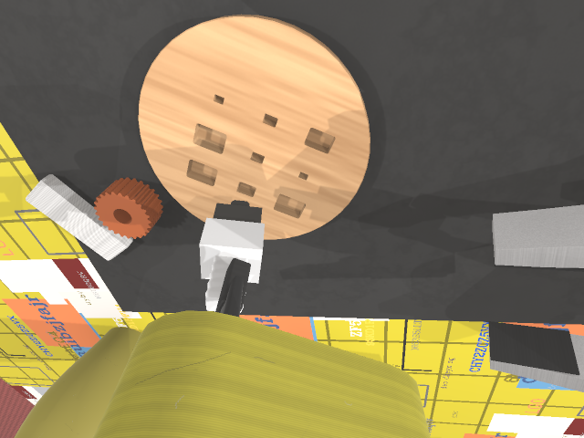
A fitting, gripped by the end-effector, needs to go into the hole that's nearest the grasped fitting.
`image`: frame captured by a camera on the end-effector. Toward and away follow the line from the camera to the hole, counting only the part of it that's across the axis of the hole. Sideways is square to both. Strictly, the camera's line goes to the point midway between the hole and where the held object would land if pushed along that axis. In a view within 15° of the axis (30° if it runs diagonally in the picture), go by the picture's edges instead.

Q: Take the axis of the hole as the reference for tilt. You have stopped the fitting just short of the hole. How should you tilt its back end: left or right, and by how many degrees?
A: Left, 9°
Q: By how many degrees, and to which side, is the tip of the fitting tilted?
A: 9° to the left
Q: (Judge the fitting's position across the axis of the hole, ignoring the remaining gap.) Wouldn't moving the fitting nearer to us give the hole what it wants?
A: No
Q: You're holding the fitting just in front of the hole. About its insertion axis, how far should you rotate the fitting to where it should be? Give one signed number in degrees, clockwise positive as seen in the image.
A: +12°
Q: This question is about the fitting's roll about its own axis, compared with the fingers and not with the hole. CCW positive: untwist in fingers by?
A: -17°
